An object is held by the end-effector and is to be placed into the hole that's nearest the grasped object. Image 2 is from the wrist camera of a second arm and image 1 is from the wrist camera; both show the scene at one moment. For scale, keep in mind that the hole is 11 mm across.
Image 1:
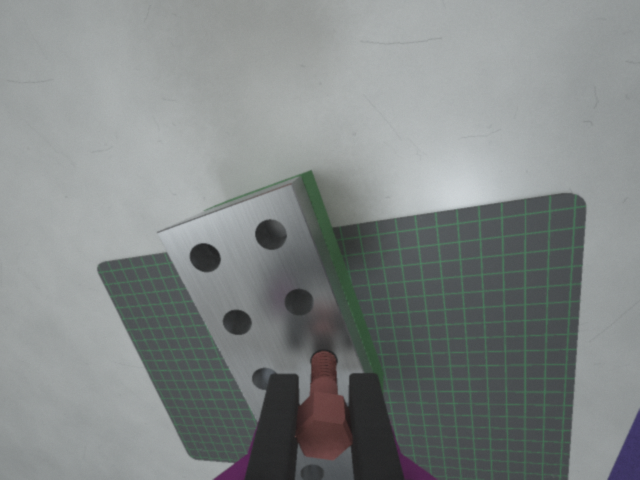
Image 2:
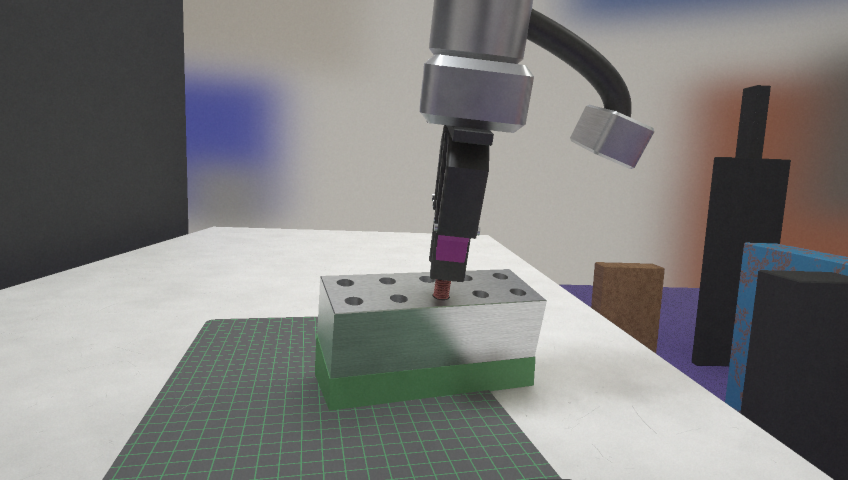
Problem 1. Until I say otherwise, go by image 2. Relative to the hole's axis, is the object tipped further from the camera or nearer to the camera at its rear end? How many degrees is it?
0.3° further
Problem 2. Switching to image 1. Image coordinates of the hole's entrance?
(324, 361)
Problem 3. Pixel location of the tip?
(323, 361)
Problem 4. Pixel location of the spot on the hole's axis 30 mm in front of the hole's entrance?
(325, 431)
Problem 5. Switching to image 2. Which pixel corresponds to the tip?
(441, 295)
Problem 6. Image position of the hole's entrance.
(441, 296)
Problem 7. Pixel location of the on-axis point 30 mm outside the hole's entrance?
(447, 251)
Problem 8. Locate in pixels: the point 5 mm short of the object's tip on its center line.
(442, 288)
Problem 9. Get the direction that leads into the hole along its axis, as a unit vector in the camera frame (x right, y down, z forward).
[-0.11, 0.94, 0.34]
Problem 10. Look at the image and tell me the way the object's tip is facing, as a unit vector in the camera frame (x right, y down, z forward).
[-0.11, 0.94, 0.33]
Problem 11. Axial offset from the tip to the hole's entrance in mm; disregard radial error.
0.2 mm
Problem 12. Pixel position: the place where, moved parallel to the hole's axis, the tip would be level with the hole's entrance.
(441, 296)
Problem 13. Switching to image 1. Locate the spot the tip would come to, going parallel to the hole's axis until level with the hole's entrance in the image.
(323, 361)
